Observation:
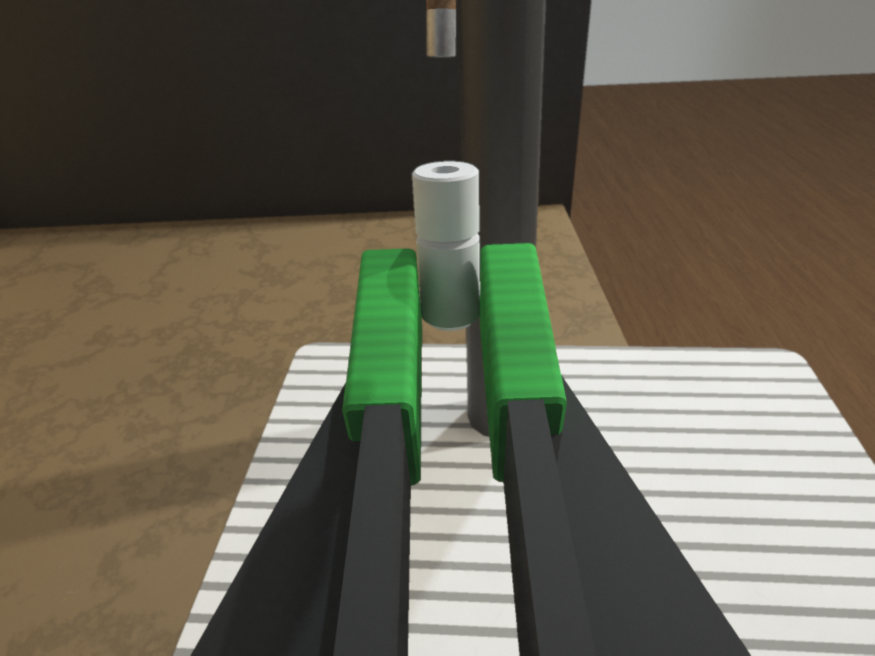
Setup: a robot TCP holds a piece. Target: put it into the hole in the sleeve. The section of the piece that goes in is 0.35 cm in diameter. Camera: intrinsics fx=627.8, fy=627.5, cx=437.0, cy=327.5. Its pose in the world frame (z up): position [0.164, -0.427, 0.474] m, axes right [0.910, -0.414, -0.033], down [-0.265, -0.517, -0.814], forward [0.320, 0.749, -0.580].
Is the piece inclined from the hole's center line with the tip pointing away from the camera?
no
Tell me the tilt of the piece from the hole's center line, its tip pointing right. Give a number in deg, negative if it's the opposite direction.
-2
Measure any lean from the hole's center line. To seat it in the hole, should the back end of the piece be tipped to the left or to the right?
left
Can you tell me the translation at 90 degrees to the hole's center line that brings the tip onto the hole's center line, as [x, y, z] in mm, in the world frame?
[0.9, 2.2, -0.3]
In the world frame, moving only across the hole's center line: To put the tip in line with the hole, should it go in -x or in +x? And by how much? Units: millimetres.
+x, 1 mm
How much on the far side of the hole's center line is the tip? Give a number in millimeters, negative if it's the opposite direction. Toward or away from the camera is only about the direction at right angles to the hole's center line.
-2
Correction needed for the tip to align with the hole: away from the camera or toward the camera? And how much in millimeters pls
away, 2 mm
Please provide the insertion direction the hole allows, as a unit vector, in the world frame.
[-0.04, -0.10, -0.99]
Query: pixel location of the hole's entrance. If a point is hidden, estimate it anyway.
[445, 169]
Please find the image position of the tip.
[441, 56]
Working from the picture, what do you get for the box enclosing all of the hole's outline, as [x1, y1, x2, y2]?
[430, 165, 459, 173]
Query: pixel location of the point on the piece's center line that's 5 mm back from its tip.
[441, 11]
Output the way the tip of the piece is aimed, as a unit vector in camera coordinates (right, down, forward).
[0.00, 0.93, 0.37]
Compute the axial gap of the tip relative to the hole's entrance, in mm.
15 mm
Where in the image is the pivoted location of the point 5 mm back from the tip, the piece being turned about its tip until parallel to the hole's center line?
[439, 11]
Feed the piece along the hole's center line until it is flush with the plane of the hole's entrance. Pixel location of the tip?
[445, 174]
